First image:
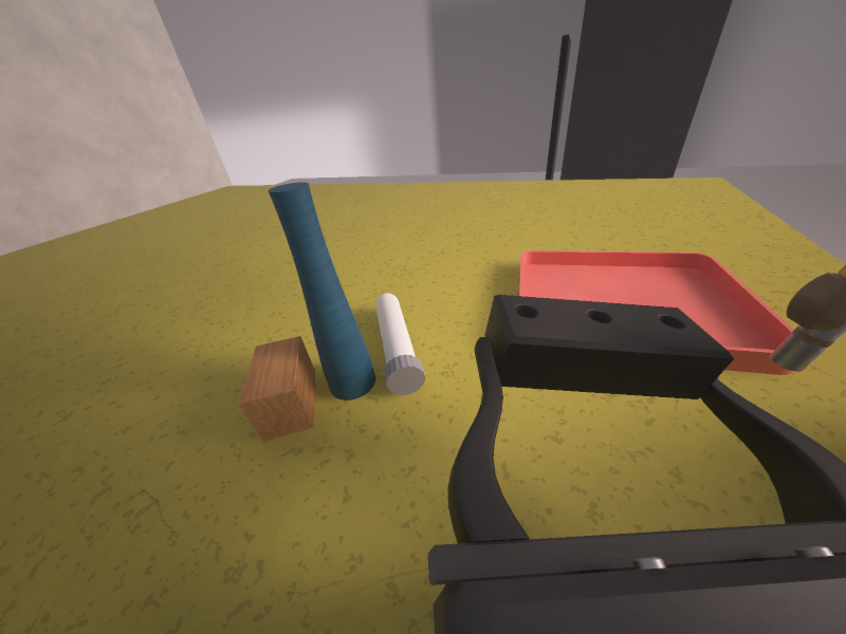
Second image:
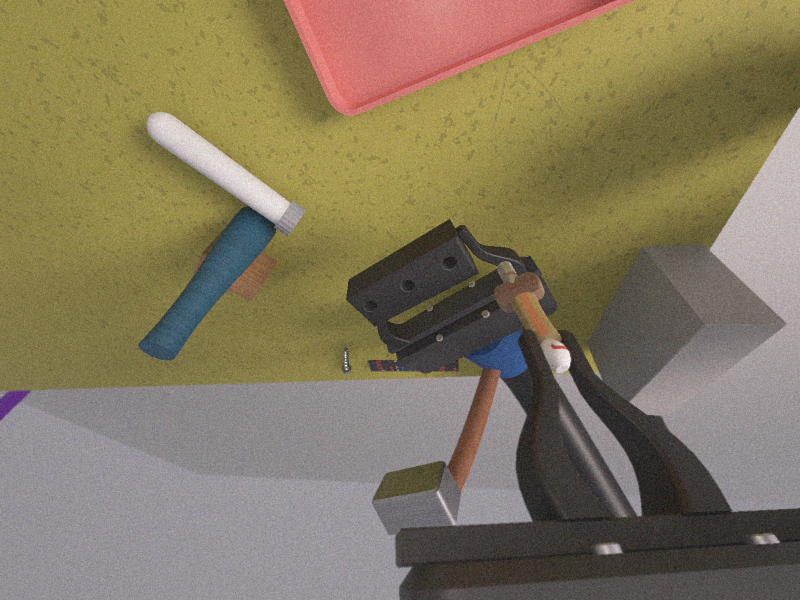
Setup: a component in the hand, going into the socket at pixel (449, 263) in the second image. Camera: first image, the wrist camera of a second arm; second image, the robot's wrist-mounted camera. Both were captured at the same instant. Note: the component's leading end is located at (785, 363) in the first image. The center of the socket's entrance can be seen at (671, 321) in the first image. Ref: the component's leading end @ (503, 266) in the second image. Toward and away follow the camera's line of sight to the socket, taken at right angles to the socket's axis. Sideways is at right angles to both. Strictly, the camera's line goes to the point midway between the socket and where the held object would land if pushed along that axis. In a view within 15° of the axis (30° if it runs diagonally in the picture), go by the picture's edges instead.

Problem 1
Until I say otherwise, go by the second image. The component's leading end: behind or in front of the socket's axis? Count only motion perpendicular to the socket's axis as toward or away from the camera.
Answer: Behind
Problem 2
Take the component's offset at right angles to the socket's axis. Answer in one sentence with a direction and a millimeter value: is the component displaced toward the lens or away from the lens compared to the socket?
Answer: It is displaced 15.3 mm away from the lens.
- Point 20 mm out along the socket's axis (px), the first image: (710, 263)
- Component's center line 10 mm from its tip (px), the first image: (815, 334)
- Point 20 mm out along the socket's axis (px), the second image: (458, 290)
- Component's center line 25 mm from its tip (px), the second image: (523, 300)
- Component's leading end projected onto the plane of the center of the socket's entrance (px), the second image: (503, 266)
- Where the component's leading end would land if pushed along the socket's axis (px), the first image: (785, 363)
